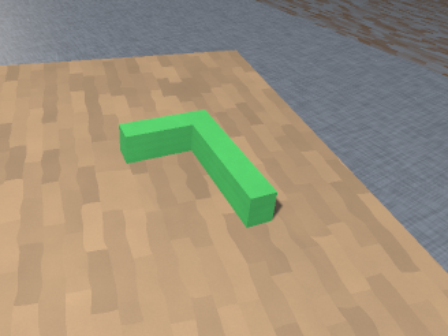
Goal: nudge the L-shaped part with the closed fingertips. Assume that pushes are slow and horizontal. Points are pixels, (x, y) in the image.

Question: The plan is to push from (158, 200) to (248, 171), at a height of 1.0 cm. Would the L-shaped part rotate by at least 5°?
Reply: Yes.
